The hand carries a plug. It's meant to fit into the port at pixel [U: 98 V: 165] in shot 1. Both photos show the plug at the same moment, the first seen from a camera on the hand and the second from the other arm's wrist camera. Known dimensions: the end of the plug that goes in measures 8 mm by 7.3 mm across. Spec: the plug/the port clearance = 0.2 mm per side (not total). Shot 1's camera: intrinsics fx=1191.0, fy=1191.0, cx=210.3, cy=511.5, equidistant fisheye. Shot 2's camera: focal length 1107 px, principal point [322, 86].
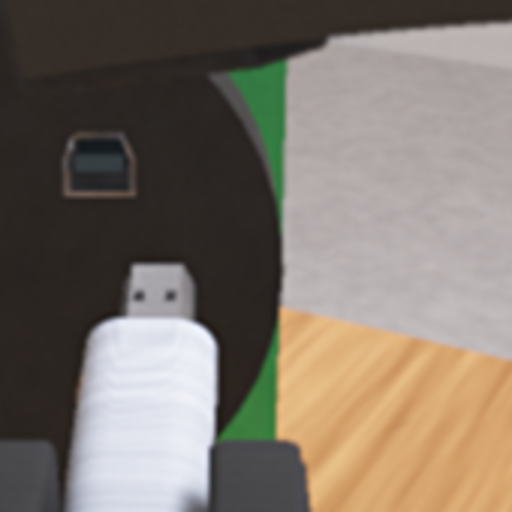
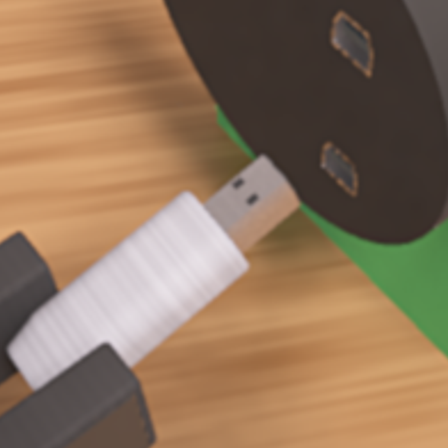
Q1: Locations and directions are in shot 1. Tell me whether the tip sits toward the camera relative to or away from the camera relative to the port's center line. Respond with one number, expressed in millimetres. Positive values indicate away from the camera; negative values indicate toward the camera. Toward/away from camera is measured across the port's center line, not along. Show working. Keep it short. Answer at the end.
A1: Shot 1: tip at [159, 287], port at [98, 165]
Shot 2: tip at [280, 176], port at [352, 41]
Let g be the gap along the axis, d the offset away from shot 1's camera, and s the offset to the right in shot 1
s ≈ 10.0 mm
In shot 1 it looks 11.8 mm out along the axis: 0.31 g + 0.95 d - 0.1 s = 11.8
In shot 2 it looks 19.9 mm out along the axis: 0.88 g + 0.45 d - 0.17 s = 19.9
Solving: g = 21.2 mm, d = 6.6 mm
=> +6.6
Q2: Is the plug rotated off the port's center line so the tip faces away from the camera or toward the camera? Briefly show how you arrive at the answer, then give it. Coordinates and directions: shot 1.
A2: Tip at [159, 287]
30 mm back along its center line: [140, 485]
If it were straight, that would be at [147, 414]
The difference has a component of 77.6 px away from the camera
At about 8.92 px/mm, that's 77.6 / 8.92 = 8.7 mm
Its back end leans asin(8.7 / 30) = 17° that way, so its tip points toward the camera
=> toward
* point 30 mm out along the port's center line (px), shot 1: [74, 249]
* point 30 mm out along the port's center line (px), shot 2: [198, 136]
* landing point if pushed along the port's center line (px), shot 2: [384, 107]
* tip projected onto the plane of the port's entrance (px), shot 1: [165, 224]
